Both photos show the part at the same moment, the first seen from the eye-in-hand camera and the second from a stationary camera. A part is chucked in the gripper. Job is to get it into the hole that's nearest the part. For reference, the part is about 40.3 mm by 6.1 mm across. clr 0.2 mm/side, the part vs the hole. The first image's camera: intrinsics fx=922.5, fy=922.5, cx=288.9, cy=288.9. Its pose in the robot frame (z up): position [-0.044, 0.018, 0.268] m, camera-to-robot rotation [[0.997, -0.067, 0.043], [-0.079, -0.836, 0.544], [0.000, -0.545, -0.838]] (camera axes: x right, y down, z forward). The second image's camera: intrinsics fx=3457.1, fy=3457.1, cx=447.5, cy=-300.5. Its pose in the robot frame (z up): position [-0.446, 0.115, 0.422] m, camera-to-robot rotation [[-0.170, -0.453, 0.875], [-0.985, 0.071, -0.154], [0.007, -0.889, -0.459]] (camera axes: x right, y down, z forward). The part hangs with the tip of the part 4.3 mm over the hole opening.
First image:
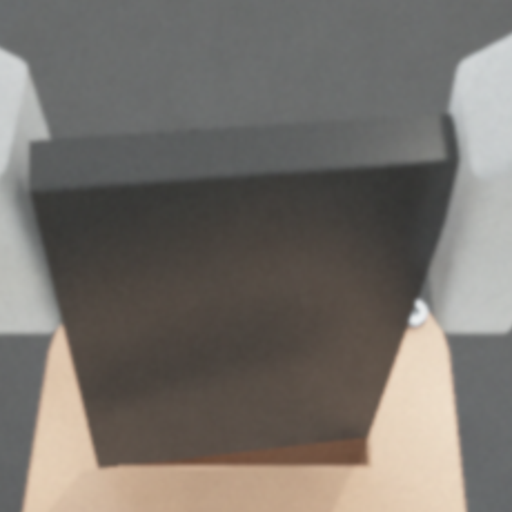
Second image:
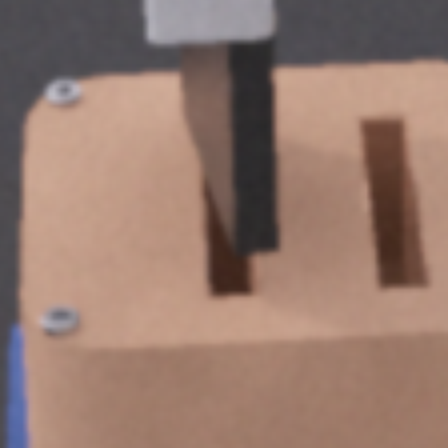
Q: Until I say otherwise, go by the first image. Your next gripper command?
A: Tilt the part's top 4 degrees left, pivoting on its tip. Turn it 9 degrees clockwise, as seen from its top. Then push it straight in.

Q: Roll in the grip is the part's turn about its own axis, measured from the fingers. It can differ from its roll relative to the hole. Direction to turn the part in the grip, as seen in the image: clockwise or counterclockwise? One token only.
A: clockwise

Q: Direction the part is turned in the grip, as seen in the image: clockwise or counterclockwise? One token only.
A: counterclockwise
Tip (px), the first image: (233, 434)
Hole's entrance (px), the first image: (235, 445)
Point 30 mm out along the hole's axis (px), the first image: (223, 349)
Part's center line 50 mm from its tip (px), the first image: (246, 235)
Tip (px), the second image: (229, 180)
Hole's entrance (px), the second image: (228, 206)
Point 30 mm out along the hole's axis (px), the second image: (223, 25)
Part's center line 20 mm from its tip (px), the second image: (224, 54)
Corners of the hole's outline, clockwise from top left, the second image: (201, 125), (246, 123), (258, 293), (209, 295)
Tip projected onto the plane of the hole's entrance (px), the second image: (229, 205)
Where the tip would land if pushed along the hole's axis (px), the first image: (235, 446)
